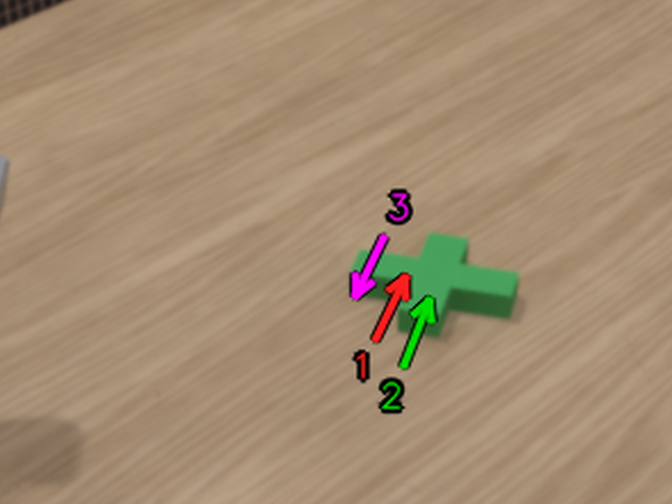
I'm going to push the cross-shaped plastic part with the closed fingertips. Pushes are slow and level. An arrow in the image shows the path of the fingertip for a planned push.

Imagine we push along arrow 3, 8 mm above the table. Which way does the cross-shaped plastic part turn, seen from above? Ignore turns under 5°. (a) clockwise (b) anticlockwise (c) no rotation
b
